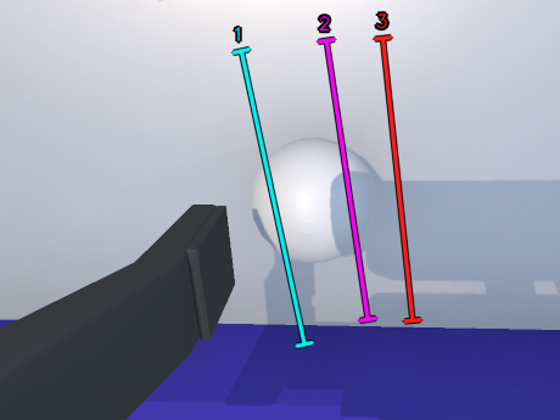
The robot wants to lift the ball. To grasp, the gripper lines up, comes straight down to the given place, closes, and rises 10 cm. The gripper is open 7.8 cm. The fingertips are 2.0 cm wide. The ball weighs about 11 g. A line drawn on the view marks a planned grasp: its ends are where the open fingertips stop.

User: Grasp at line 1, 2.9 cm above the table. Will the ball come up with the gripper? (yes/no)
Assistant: no
